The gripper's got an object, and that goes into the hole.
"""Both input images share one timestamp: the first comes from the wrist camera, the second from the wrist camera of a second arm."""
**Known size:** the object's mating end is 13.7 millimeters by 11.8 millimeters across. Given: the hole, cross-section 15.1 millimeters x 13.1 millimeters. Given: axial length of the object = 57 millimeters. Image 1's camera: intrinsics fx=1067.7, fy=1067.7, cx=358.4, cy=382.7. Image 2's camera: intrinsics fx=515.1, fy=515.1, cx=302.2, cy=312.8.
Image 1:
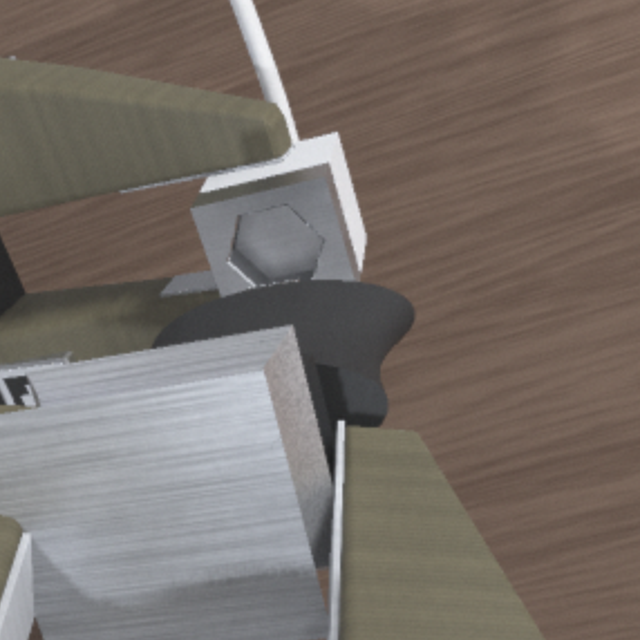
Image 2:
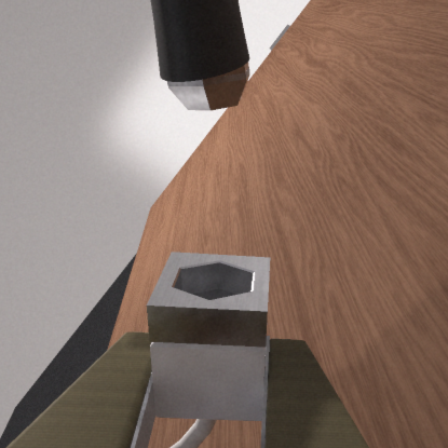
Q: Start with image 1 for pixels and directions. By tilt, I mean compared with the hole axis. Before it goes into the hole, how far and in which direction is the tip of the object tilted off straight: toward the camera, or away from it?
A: 7° away from the camera

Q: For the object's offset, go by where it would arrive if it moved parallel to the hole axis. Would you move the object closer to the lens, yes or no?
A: No

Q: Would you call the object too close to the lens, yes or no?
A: Yes

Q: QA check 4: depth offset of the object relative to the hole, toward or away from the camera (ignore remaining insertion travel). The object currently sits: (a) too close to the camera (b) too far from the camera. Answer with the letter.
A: a

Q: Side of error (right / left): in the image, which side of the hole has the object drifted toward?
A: Right

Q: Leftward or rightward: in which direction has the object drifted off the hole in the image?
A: Rightward

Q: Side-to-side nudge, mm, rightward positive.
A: -4.7 mm

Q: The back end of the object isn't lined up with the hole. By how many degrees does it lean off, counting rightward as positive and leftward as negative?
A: -7°

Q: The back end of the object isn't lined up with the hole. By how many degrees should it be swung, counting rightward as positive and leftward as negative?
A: +7°

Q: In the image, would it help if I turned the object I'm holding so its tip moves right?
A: No
